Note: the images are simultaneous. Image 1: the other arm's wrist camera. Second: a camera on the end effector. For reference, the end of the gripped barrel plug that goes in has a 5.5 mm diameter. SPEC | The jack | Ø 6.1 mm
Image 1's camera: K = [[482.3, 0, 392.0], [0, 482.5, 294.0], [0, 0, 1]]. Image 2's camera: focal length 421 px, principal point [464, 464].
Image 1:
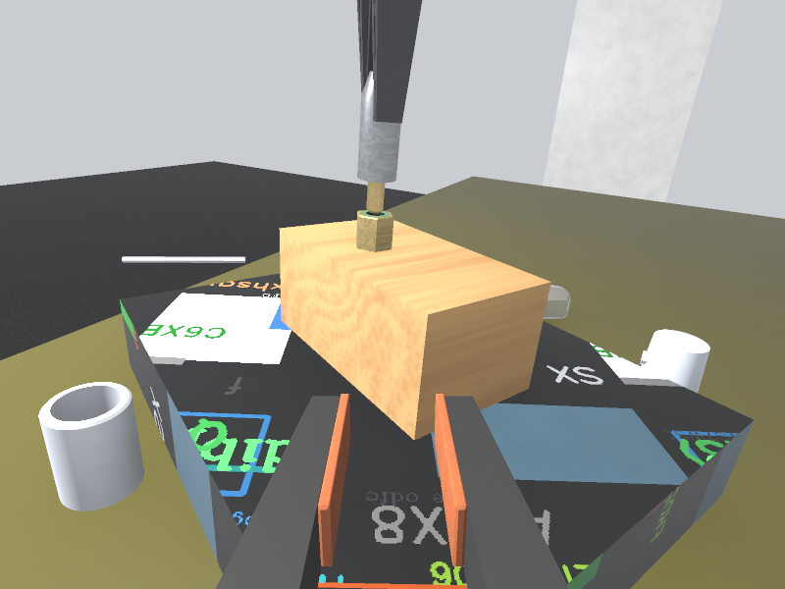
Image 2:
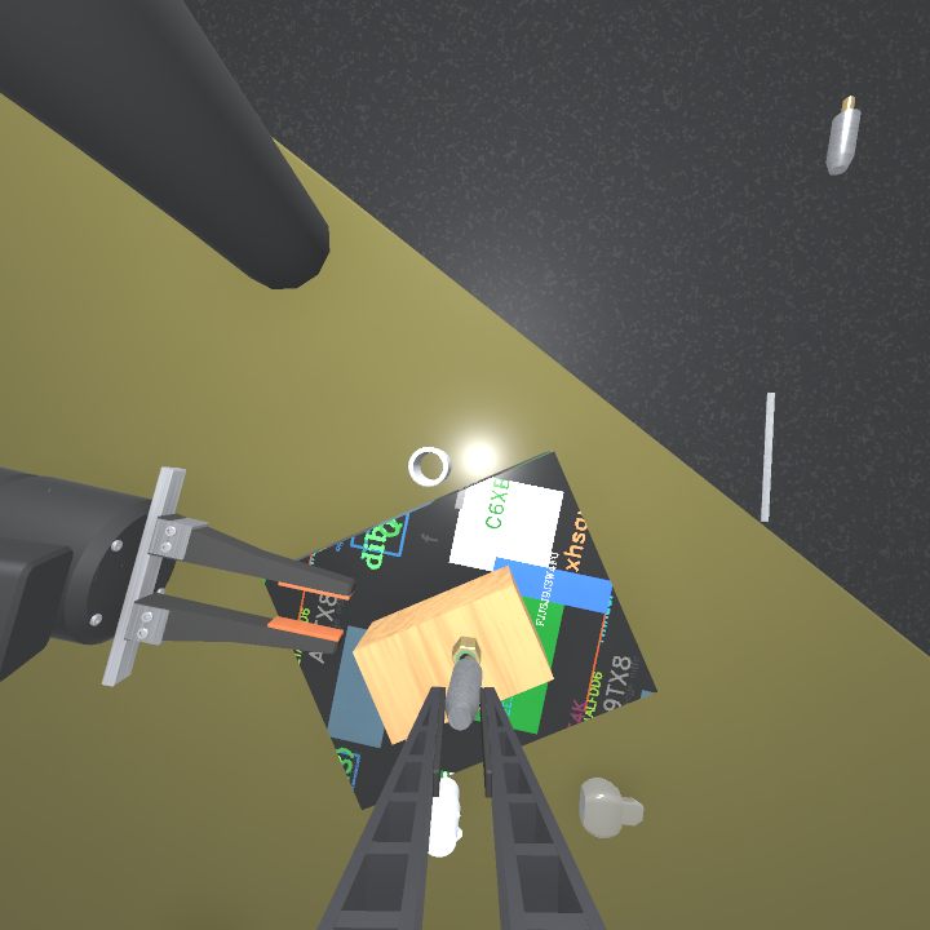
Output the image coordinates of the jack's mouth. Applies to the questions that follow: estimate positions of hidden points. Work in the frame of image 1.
[375, 213]

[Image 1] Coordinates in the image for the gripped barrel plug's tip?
[374, 211]

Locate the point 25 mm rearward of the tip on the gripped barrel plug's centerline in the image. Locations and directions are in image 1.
[379, 132]

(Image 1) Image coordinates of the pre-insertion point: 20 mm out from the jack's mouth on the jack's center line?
[379, 149]

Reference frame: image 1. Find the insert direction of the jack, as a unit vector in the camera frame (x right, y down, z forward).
[-0.07, 0.92, 0.38]

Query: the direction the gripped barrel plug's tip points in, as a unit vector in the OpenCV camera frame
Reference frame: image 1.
[-0.08, 0.89, 0.44]

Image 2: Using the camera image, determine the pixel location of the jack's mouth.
[466, 660]

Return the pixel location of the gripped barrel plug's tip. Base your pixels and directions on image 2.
[469, 660]

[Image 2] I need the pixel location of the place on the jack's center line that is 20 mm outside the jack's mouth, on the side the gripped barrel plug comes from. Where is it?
[464, 684]

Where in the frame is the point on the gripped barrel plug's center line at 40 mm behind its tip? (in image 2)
[459, 715]

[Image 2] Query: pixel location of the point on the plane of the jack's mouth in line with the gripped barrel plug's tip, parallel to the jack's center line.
[469, 660]

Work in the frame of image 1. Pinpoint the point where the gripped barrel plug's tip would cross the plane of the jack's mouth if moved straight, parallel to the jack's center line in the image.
[374, 212]

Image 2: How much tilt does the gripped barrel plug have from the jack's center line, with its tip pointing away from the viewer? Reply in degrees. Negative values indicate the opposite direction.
0

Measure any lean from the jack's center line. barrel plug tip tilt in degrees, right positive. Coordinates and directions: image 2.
4

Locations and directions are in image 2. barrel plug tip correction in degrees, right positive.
-4

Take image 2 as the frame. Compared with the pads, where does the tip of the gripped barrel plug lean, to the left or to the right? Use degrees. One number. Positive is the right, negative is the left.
6

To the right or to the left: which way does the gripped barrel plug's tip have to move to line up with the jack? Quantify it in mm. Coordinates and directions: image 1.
0 mm

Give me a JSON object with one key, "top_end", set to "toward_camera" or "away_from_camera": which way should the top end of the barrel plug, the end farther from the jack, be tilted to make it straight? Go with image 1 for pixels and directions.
{"top_end": "away_from_camera"}

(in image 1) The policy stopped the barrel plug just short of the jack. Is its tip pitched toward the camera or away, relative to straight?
Its tip is pitched away from the camera.
